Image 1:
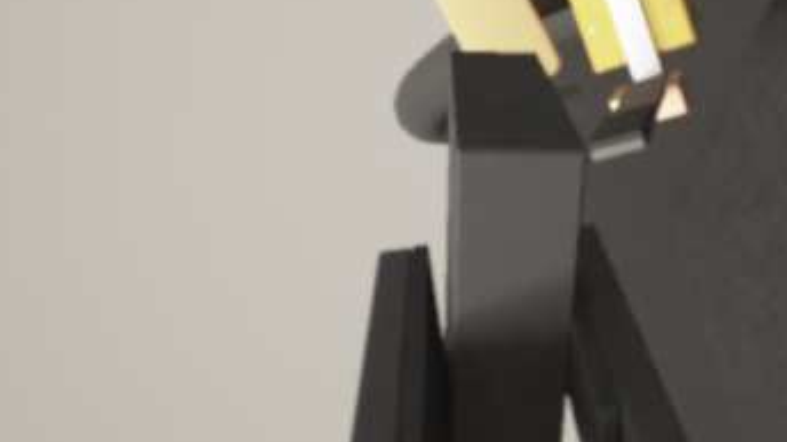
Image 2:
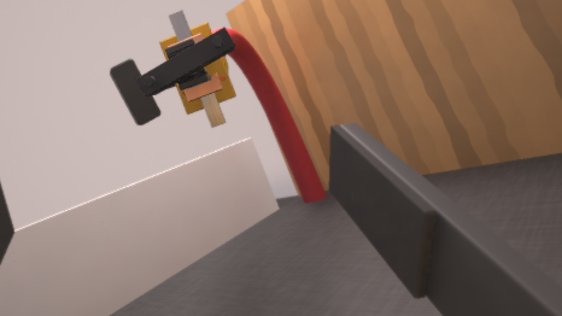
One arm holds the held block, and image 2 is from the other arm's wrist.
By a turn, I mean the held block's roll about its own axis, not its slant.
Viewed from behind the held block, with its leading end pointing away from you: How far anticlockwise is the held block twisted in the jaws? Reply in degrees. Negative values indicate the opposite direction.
-9
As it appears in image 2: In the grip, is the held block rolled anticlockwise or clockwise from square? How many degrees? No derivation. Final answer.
Anticlockwise, 9 deg
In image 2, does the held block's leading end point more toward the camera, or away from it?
Toward
